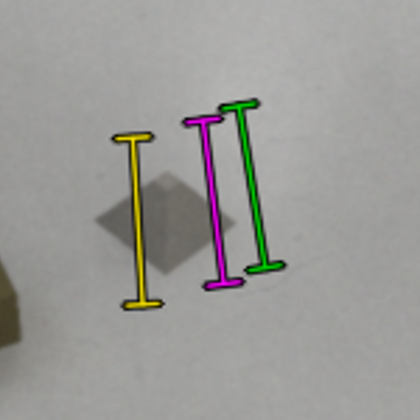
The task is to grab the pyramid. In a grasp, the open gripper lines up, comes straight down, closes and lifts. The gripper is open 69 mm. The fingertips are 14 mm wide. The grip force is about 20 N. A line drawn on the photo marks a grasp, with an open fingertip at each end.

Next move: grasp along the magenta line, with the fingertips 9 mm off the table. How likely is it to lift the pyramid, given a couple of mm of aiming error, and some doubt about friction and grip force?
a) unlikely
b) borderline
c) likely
a
